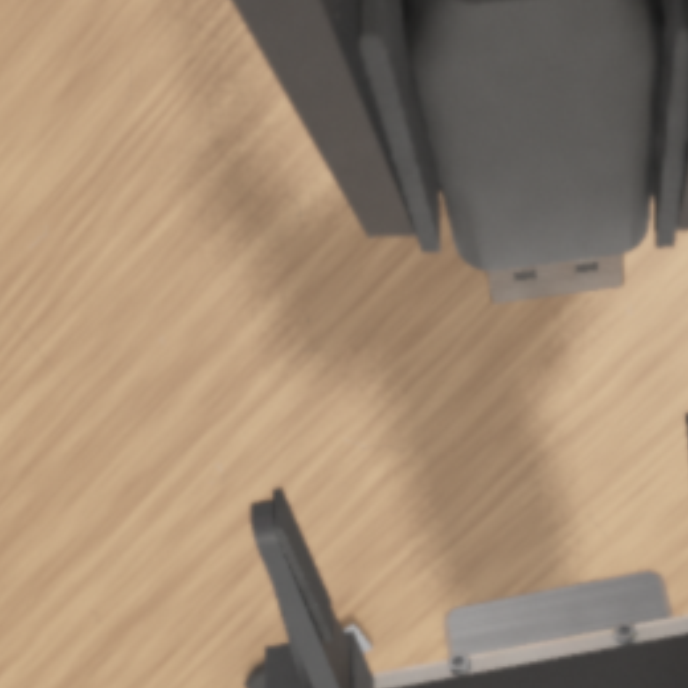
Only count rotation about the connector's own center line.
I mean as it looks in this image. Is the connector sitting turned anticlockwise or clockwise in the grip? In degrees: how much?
6° anticlockwise
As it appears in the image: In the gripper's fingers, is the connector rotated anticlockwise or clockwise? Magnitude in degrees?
6° anticlockwise
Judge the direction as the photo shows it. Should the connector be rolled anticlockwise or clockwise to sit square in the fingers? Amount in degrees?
6° clockwise
